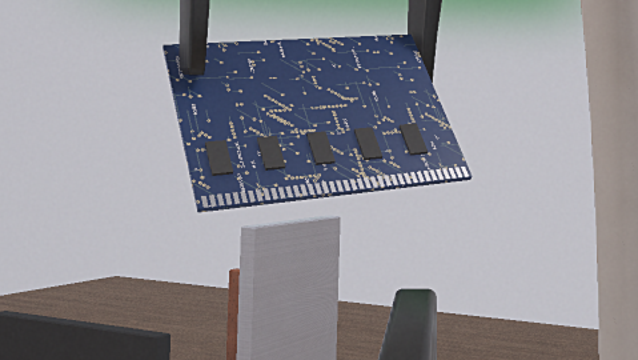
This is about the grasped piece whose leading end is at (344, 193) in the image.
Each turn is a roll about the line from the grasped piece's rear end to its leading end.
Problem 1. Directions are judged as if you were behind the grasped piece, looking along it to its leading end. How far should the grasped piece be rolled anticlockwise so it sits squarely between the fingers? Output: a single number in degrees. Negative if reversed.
10

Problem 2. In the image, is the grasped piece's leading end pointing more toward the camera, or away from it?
Toward
